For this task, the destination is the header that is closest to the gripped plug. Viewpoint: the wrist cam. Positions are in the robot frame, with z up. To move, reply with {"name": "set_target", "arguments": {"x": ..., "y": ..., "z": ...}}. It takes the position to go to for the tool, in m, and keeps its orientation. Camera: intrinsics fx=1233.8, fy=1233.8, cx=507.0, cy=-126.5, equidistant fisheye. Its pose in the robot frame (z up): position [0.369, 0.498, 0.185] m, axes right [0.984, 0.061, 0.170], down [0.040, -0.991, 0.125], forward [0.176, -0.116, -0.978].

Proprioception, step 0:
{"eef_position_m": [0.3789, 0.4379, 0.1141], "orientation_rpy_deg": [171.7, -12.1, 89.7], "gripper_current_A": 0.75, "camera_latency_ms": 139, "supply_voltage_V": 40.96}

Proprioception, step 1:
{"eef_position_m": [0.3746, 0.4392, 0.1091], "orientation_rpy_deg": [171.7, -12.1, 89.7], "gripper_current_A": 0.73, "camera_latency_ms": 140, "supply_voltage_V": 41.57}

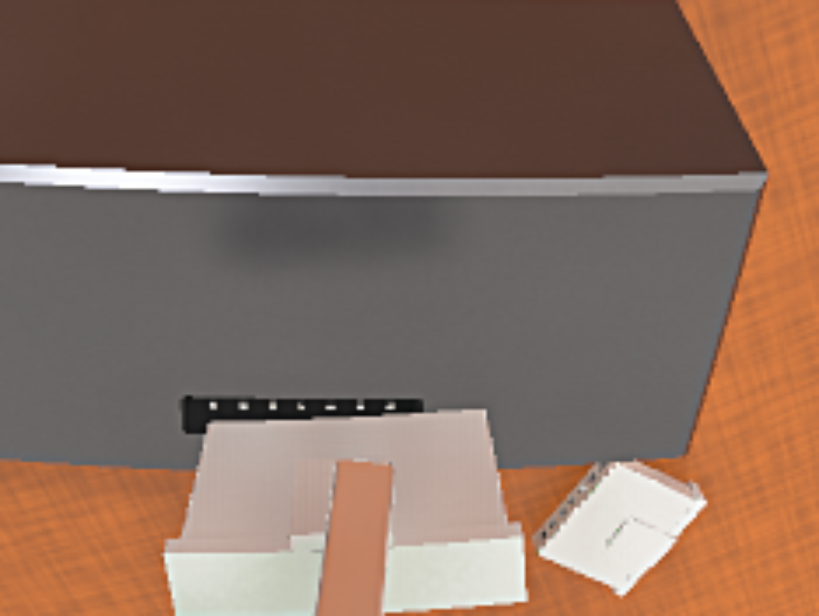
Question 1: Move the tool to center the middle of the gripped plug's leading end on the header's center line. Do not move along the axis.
{"name": "set_target", "arguments": {"x": 0.3709, "y": 0.4274, "z": 0.1057}}
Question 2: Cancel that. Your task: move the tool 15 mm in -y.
{"name": "set_target", "arguments": {"x": 0.3746, "y": 0.4242, "z": 0.1091}}
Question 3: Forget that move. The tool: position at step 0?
[0.3789, 0.4379, 0.1141]
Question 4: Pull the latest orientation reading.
[171.7, -12.1, 89.7]
